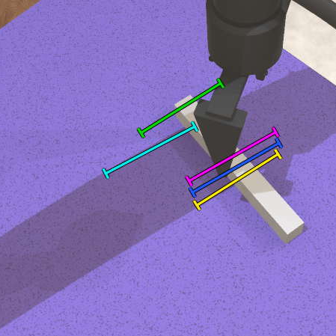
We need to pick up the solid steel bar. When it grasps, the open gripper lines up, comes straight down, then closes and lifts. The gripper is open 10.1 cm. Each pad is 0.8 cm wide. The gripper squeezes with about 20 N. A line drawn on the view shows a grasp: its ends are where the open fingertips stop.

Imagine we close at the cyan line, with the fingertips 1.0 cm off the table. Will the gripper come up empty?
Yes.
